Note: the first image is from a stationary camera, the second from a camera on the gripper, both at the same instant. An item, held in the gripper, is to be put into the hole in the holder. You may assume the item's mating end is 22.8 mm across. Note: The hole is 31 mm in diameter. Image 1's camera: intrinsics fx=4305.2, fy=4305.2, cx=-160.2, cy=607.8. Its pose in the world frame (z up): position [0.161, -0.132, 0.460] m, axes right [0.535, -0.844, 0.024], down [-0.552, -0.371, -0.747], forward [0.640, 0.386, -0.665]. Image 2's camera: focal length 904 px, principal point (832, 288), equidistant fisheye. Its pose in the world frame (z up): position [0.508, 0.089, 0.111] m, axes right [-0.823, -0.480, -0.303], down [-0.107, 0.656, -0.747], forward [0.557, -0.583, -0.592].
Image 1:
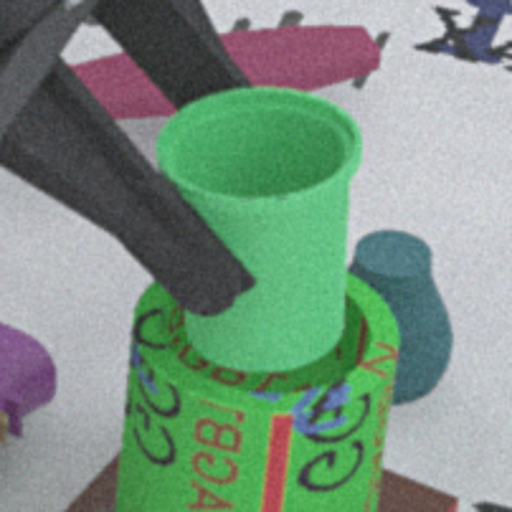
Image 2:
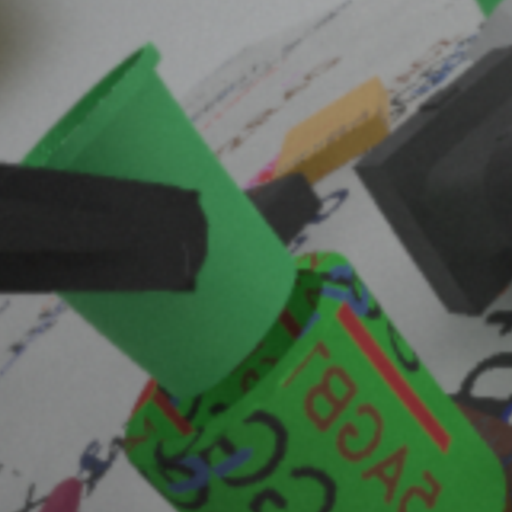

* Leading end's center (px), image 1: (264, 325)
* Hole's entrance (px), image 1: (265, 327)
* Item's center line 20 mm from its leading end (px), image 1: (261, 211)
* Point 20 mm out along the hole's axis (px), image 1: (278, 218)
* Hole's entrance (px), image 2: (229, 349)
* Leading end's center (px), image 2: (230, 323)
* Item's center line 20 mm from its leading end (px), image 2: (121, 206)
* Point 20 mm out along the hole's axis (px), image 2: (135, 226)
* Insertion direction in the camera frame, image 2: [0.30, 0.75, 0.59]
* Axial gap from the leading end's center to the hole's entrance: 3.8 mm
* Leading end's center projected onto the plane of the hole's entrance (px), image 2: (248, 346)
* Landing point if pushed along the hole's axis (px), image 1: (262, 346)
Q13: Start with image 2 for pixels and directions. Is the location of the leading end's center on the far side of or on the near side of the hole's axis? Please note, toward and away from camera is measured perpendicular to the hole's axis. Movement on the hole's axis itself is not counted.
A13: Near side
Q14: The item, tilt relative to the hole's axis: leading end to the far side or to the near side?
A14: Far side
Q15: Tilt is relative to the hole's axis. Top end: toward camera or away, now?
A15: toward
